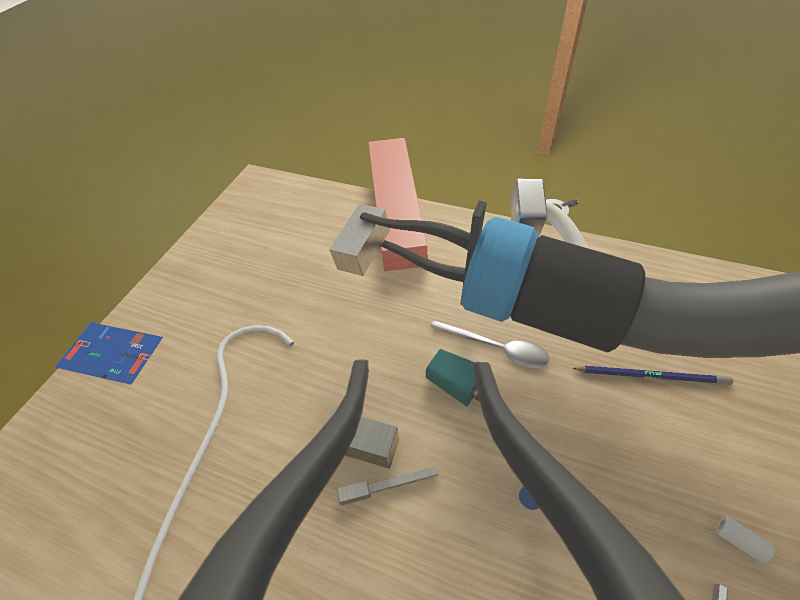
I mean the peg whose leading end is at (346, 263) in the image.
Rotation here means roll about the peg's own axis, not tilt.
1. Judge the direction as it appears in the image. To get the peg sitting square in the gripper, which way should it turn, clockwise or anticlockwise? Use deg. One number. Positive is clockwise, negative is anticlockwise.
8
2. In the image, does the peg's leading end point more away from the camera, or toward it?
toward
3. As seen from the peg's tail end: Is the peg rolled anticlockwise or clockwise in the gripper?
clockwise
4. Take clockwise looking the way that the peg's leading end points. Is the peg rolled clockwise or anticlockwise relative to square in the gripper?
clockwise
